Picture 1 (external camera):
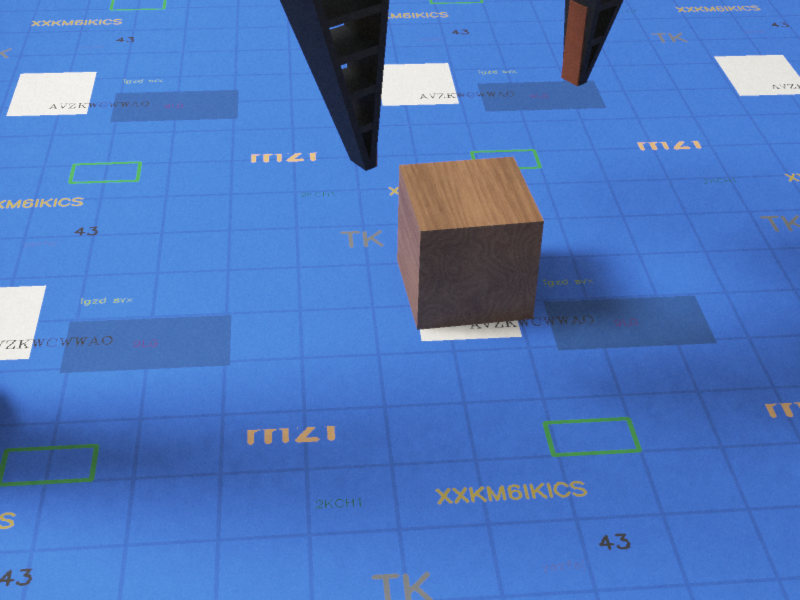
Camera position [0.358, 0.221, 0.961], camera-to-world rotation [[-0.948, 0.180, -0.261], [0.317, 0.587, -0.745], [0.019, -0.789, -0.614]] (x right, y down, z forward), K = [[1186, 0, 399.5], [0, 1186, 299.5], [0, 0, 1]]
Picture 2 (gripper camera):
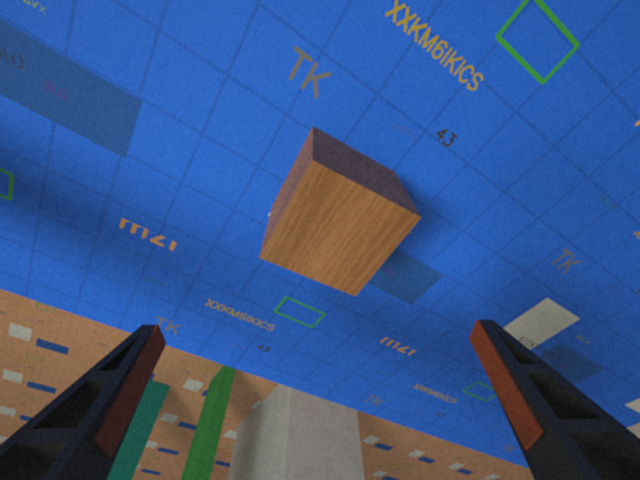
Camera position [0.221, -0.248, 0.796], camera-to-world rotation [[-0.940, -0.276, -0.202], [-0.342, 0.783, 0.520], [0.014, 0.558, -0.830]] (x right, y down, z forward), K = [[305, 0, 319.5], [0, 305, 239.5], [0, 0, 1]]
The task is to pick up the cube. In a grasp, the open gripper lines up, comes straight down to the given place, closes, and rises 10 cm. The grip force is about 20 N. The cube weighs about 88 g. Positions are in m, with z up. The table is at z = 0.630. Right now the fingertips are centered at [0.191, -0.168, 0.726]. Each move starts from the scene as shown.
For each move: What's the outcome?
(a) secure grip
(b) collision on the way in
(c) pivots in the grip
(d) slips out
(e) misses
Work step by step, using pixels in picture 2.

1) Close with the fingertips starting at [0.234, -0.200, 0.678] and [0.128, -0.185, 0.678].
Open fingertips: [243, 158] and [450, 257]
Their height above the table: 0.048 m
Way in: clear.
The fingers overlap it by 0.005 m from their tips.
Width at the pads: 0.052 m
Once gripped, the pads press on it head-on.
Weight: about 88 g
Center of mass: [333, 210], 0.013 m horizontally from the middle of where it's gripped
The pads can hold that.
Answer: a

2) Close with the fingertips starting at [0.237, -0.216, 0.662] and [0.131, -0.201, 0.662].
Open fingertips: [251, 106] and [451, 212]
Their height above the table: 0.032 m
Way in: clear.
The fingers overlap it by 0.021 m from their tips.
Width at the pads: 0.052 m
Once gripped, the pads press on it head-on.
Weight: about 88 g
Center of mass: [333, 210], 0.026 m horizontally from the middle of where it's gripped
The pads can hold that.
Answer: a

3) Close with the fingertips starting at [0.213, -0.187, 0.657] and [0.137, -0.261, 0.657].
Open fingertips: [287, 182] and [518, 82]
Their height above the table: 0.027 m
Way in: a finger hits the cube at [286, 217].
Answer: b

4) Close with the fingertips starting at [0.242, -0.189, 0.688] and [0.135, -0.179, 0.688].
Open fingertips: [210, 187] and [438, 276]
Their height above the table: 0.058 m
Way in: clear.
Between the pads: nothing. They close 0.005 m short of it.
Answer: e

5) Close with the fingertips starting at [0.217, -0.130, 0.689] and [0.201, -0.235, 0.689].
Open fingertips: [241, 307] and [359, 102]
Their height above the table: 0.059 m
Way in: clear.
Between the pads: nothing. They close 0.006 m short of it.
Answer: e

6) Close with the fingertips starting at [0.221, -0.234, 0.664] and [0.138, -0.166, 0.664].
Open fingertips: [302, 75] and [406, 263]
Their height above the table: 0.034 m
Way in: clear.
The fingers overlap it by 0.019 m from their tips.
They meet a corner or a slope.
That's too steep for friction to hold.
Answer: d
